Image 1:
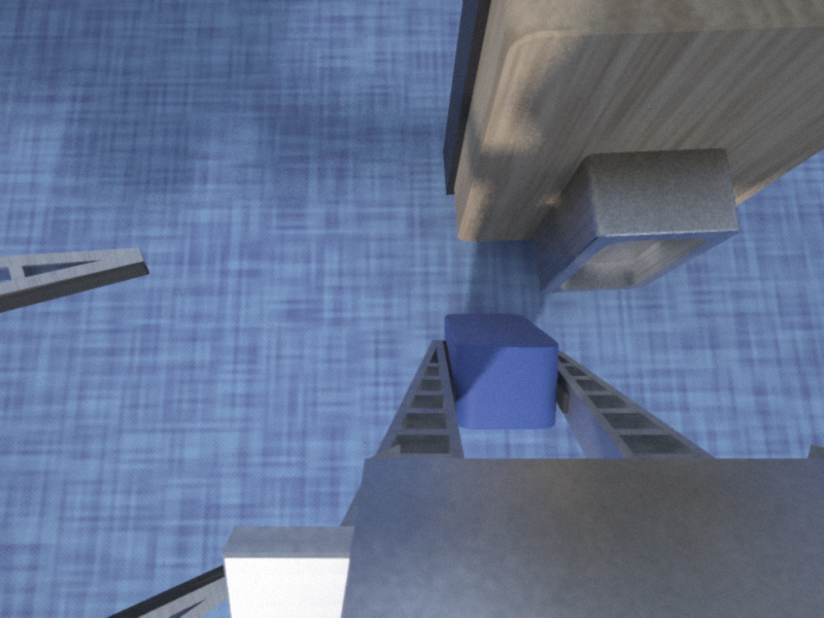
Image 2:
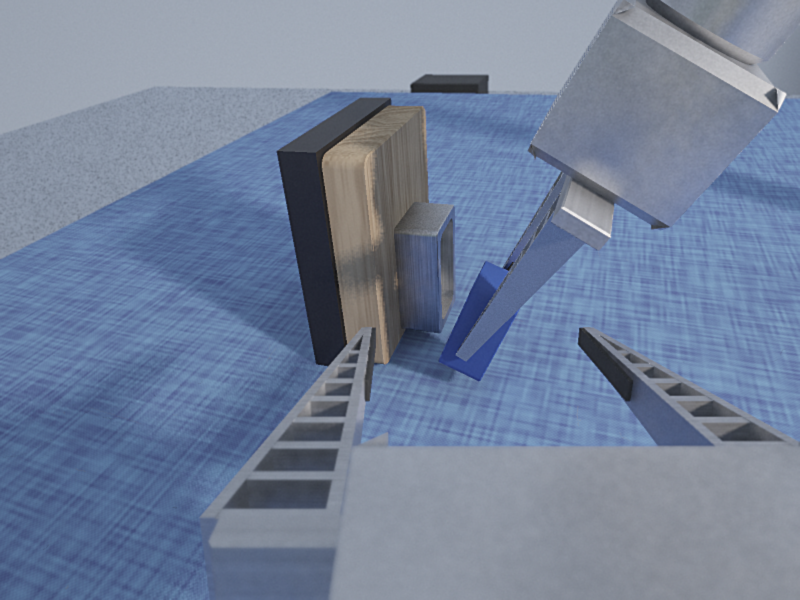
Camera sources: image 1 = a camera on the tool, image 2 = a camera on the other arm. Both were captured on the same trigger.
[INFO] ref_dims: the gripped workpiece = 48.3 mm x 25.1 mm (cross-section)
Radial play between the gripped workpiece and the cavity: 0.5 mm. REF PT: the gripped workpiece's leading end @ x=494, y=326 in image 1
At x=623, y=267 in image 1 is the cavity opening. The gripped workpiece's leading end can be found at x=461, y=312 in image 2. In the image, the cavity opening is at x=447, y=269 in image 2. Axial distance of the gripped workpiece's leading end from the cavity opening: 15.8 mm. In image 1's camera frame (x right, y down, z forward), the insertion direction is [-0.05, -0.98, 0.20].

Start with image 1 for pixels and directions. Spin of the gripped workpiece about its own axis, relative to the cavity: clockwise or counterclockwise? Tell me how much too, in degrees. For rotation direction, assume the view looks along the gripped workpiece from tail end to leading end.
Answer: 0.5° counterclockwise

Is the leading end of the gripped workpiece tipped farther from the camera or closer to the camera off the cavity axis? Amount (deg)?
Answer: 18.7° closer

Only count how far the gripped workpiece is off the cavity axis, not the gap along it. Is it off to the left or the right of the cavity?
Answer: left

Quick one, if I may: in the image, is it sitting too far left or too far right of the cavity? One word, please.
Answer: left

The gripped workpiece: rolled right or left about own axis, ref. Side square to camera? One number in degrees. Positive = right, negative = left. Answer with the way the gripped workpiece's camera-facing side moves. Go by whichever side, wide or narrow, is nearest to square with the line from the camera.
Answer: 9.3

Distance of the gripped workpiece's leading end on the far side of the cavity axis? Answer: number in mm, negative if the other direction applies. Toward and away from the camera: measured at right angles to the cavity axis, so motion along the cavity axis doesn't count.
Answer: -13.1

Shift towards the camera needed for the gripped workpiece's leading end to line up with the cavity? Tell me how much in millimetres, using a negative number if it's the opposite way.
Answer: -13.1
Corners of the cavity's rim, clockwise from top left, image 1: x=555, y=289, x=609, y=241, x=715, y=237, x=633, y=286
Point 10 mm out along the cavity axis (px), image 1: x=627, y=301
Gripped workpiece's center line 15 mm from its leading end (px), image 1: x=492, y=379
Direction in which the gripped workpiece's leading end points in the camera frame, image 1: [0.00, -0.99, -0.15]
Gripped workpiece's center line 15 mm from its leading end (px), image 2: x=492, y=326
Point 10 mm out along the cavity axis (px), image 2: x=466, y=271
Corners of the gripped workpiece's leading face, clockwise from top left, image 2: x=486, y=257, x=451, y=334, x=436, y=364, x=472, y=285
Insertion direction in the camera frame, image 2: [-0.95, -0.12, 0.29]
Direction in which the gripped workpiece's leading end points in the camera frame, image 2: [-0.90, -0.43, 0.13]
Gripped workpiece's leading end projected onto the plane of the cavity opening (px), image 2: x=426, y=307
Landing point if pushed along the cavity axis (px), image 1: x=489, y=272

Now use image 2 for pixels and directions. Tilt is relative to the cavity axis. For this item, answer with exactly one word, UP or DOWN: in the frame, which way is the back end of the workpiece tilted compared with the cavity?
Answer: DOWN

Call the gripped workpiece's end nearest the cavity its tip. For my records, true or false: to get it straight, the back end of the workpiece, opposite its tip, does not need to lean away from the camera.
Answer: True

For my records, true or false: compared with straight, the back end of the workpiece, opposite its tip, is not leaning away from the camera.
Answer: False
